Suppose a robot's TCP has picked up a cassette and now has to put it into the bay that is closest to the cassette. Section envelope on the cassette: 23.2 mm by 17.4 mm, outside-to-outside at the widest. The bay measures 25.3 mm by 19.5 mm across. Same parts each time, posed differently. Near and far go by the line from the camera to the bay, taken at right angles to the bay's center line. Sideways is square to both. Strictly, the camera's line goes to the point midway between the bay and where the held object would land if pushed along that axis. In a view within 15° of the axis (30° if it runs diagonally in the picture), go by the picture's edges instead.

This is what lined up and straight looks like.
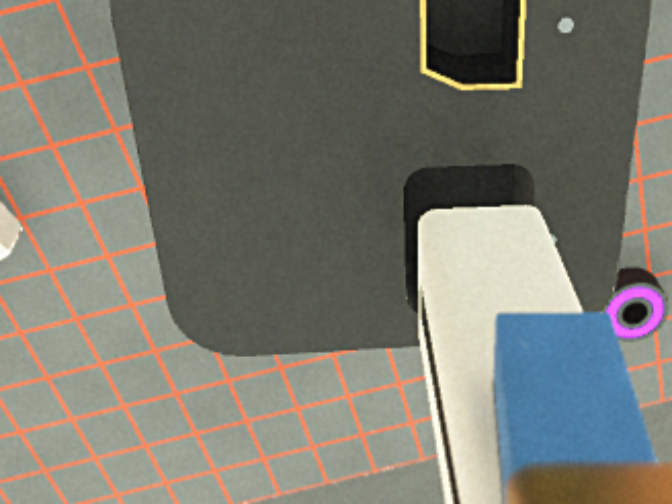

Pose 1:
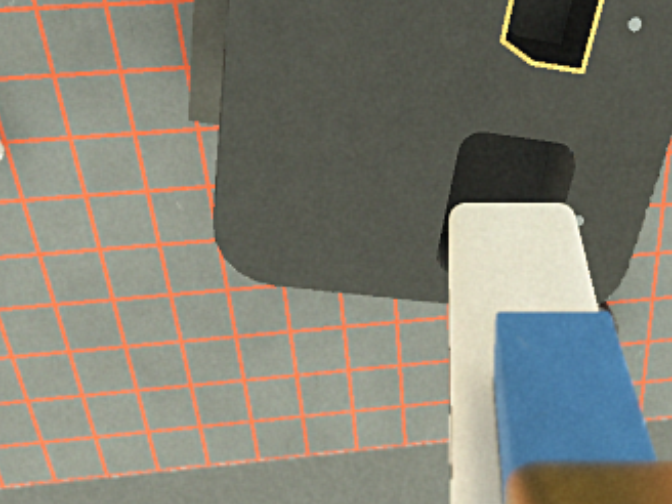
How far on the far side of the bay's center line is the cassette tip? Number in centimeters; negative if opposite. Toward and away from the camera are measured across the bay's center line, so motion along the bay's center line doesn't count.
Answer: -0.22
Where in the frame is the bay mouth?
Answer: (505, 210)
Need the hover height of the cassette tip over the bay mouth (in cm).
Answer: 2.25 cm

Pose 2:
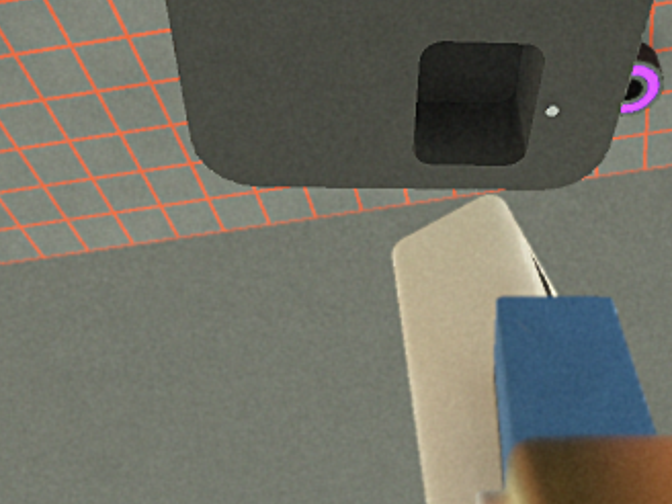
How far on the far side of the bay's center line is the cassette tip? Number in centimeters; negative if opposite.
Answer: 0.14
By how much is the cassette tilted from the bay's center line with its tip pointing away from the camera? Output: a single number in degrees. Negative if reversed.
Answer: 20
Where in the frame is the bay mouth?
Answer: (476, 108)
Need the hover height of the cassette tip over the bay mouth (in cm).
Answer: 3.38 cm

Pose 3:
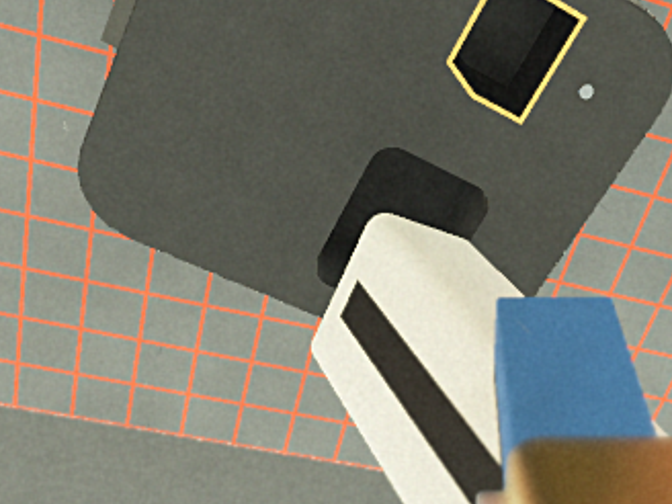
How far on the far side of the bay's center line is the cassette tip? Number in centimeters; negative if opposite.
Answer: 0.16
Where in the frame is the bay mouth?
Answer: (401, 237)
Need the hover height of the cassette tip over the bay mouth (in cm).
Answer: 1.46 cm

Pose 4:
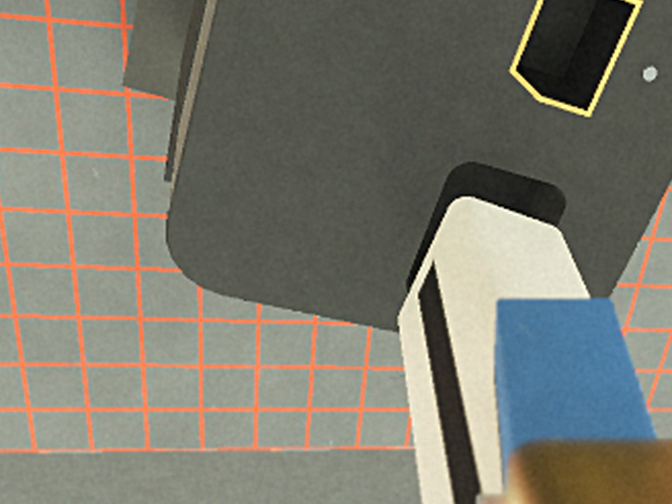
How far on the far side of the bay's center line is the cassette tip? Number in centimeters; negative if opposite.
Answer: -0.23
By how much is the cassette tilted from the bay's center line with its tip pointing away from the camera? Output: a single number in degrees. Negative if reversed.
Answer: 2
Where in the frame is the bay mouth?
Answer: (484, 246)
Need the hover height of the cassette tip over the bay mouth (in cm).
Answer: 1.08 cm

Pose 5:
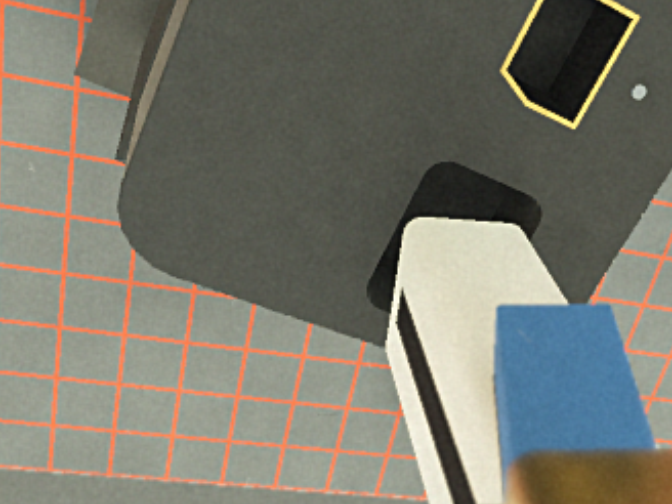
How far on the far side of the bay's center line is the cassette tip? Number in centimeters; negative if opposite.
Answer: 0.22
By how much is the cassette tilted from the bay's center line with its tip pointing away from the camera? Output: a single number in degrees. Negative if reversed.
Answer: 0
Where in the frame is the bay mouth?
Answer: (453, 253)
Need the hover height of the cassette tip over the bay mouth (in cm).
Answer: 0.60 cm

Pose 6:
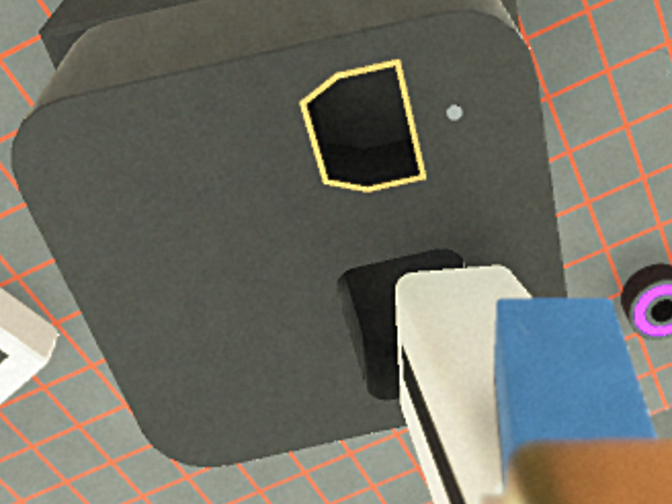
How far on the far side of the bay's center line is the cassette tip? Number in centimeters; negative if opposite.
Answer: -0.04
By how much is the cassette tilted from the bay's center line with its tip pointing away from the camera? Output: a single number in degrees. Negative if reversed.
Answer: 11
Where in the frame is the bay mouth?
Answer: (413, 328)
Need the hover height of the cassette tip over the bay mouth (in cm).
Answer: 0.61 cm

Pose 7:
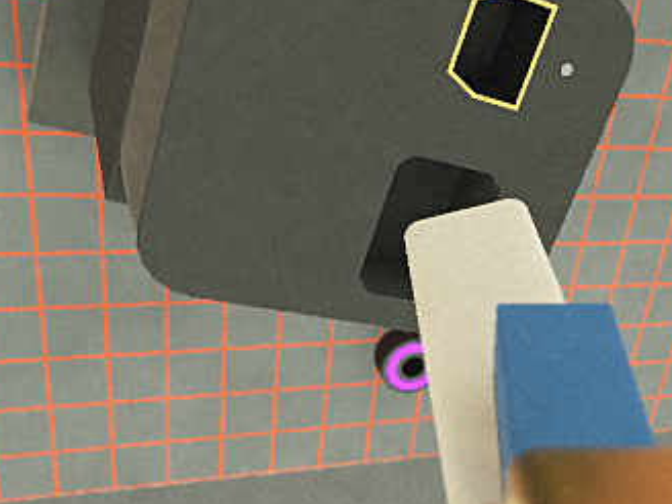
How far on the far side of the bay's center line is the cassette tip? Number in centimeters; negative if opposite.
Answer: -0.58
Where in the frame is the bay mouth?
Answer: (429, 234)
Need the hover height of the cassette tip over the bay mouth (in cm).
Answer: 2.63 cm
